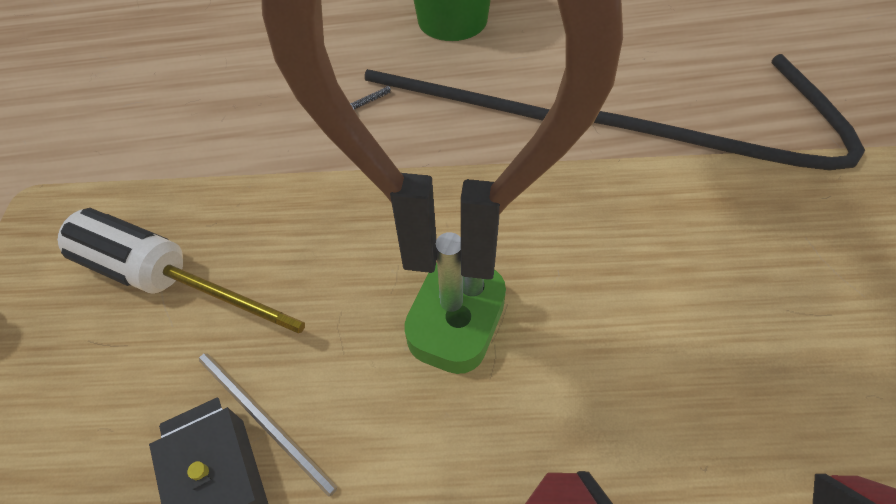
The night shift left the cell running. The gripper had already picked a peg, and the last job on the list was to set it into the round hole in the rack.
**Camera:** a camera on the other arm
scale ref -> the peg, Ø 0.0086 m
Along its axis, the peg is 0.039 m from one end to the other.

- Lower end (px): [451, 301]
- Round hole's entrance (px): [458, 316]
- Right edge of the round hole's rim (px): [471, 315]
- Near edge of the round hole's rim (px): [458, 328]
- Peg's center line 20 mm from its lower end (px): [450, 274]
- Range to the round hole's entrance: 20.9 cm
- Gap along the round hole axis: 1 mm
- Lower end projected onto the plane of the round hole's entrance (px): [451, 302]
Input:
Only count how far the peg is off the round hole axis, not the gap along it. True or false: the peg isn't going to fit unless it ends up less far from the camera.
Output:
True
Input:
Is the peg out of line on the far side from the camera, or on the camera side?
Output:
On the far side from the camera, 6 mm.
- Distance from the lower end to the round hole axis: 6 mm
